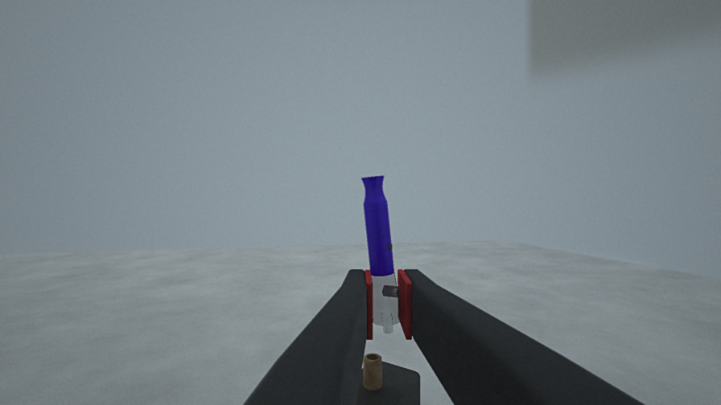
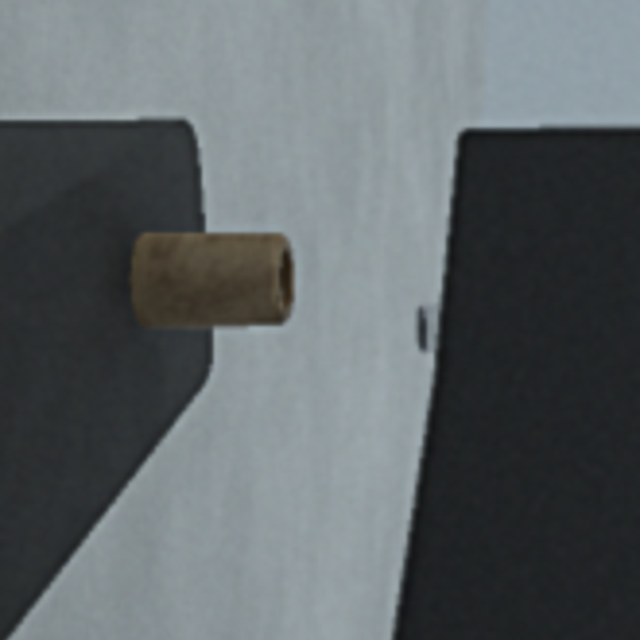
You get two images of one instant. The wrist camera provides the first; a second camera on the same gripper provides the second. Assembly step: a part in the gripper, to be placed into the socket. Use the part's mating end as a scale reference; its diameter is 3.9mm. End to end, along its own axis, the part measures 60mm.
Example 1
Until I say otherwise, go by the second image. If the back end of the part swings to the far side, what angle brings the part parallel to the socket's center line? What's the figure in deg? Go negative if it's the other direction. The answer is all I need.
+6
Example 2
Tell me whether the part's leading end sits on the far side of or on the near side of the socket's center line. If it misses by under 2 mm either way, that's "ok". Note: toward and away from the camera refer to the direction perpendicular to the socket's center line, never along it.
far side
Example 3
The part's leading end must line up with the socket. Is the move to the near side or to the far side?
near side
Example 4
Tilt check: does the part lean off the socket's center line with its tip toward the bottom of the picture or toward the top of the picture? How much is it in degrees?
down, 2 degrees
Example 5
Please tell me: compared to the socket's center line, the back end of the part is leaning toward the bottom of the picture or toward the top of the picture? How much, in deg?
up, 2 degrees
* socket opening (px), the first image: (372, 356)
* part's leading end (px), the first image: (388, 331)
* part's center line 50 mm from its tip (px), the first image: (375, 203)
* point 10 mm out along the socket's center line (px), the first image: (372, 331)
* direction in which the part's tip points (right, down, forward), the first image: [0.10, 0.99, 0.03]
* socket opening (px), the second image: (286, 279)
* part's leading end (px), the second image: (421, 329)
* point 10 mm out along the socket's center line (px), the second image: (418, 277)
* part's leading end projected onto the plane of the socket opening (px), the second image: (299, 330)
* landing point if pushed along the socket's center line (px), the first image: (388, 356)
